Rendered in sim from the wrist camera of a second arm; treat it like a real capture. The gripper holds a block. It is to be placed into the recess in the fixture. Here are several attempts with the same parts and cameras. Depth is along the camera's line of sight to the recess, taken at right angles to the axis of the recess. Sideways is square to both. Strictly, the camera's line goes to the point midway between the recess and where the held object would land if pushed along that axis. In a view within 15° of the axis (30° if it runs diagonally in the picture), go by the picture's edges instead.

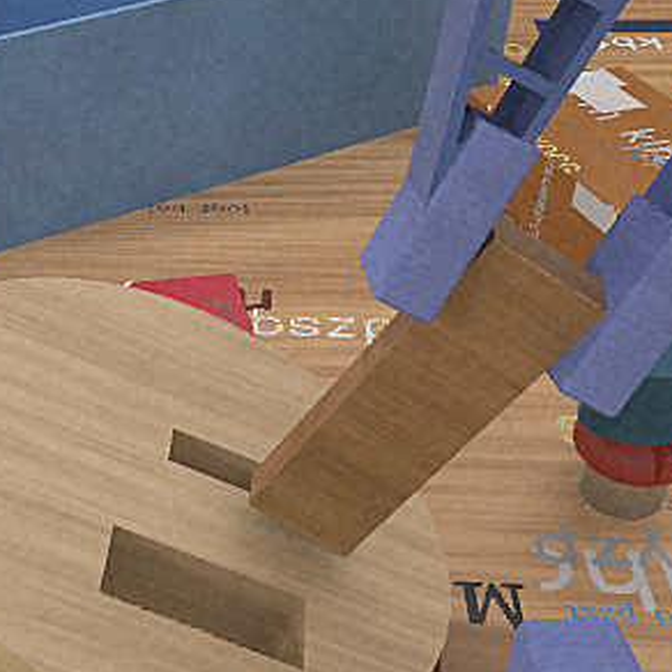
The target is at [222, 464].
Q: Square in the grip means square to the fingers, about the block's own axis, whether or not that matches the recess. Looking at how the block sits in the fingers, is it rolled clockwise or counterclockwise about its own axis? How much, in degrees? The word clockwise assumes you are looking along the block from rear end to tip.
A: 0°
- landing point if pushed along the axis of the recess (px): [288, 529]

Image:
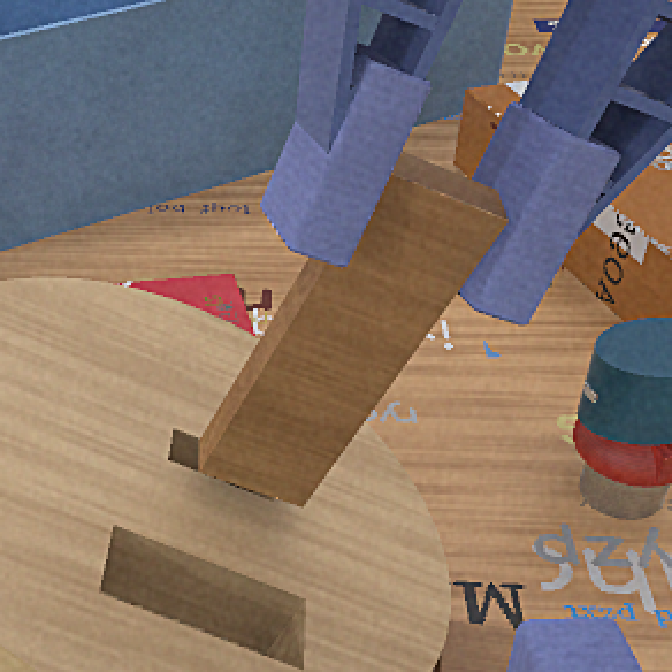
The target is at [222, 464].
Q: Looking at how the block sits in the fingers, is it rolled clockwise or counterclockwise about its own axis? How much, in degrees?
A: 5° clockwise
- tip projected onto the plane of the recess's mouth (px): [239, 491]

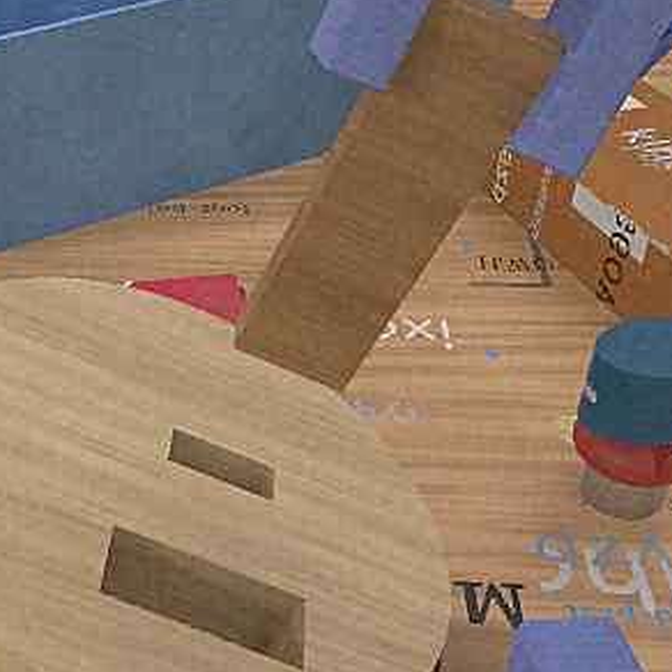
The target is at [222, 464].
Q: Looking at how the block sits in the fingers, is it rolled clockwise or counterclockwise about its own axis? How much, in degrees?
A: 0°
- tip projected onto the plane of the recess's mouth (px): [222, 464]

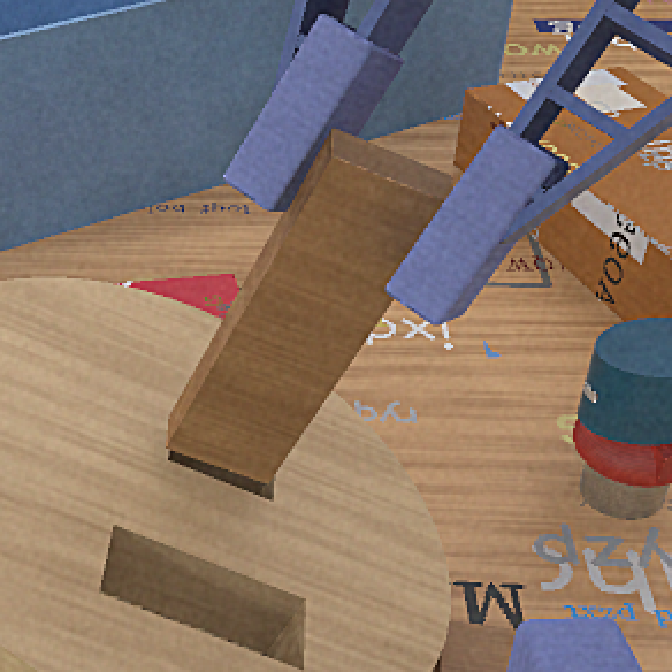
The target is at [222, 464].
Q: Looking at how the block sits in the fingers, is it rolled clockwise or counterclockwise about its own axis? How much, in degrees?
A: 31° counterclockwise
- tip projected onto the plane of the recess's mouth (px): [211, 460]

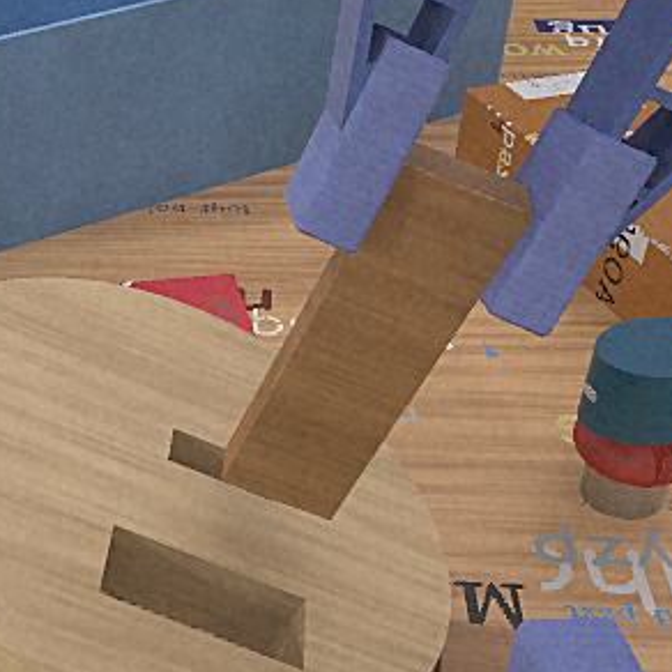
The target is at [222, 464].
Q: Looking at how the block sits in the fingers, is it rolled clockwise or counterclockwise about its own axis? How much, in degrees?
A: 1° counterclockwise
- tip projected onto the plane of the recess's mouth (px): [254, 519]

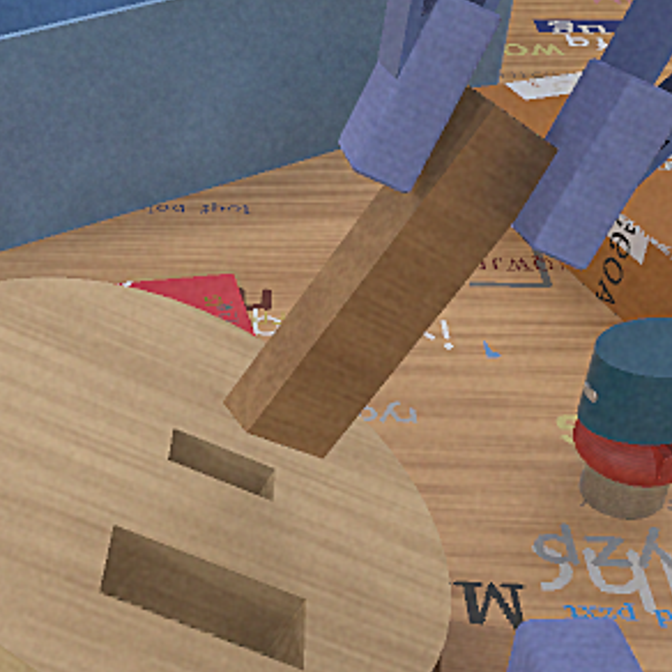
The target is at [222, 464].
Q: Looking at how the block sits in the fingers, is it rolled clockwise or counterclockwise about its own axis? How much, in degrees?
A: 31° counterclockwise
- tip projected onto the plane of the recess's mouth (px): [239, 484]

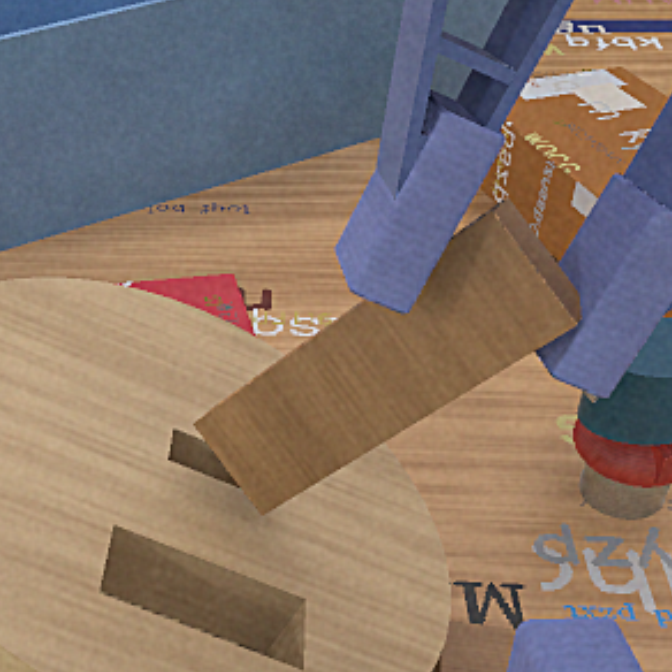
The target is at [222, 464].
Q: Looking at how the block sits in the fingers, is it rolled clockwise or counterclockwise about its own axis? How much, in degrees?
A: 26° clockwise
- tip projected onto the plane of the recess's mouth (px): [222, 485]

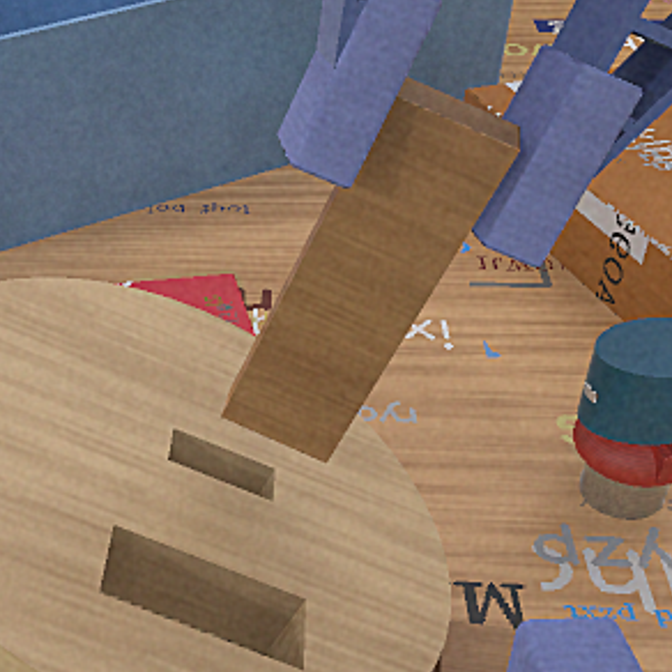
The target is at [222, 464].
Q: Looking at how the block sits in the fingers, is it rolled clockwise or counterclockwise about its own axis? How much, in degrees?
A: 8° clockwise
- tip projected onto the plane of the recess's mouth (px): [245, 476]
